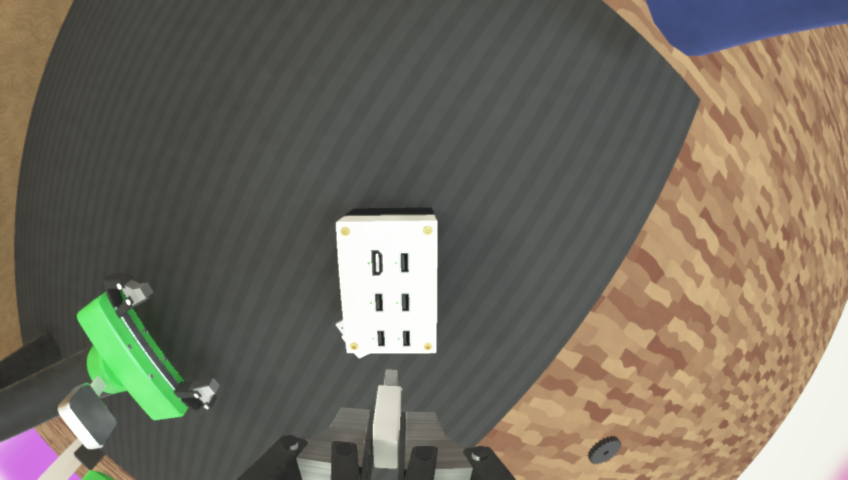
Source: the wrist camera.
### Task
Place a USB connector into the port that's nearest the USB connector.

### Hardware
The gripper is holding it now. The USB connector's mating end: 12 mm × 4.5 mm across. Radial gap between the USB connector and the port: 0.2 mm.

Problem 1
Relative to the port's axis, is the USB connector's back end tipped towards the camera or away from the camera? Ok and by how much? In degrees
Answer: 0.0°

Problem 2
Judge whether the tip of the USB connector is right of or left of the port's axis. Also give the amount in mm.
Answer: left, 4 mm

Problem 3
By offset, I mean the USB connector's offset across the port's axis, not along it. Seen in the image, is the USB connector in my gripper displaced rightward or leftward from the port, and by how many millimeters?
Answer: Leftward, 4 mm

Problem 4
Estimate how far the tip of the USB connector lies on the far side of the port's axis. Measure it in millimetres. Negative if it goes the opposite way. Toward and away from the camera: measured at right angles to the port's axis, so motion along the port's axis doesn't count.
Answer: -4

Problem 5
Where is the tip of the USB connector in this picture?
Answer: x=391, y=381

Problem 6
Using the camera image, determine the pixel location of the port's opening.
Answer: x=405, y=302

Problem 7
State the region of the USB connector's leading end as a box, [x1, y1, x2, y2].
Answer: [385, 369, 397, 393]

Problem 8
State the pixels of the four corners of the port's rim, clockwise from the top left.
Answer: x=401, y=293, x=409, y=293, x=409, y=311, x=401, y=311

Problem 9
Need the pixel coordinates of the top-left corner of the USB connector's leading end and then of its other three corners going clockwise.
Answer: x=385, y=369, x=397, y=369, x=397, y=393, x=385, y=393

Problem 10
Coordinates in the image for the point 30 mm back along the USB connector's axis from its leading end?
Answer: x=386, y=437

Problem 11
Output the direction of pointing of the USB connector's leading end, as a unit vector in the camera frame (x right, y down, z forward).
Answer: [-0.03, -0.19, 0.98]

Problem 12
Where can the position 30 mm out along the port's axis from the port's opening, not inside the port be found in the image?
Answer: x=404, y=324

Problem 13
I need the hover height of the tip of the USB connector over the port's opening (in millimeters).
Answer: 88 mm

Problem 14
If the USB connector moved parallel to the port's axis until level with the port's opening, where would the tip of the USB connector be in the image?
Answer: x=399, y=296
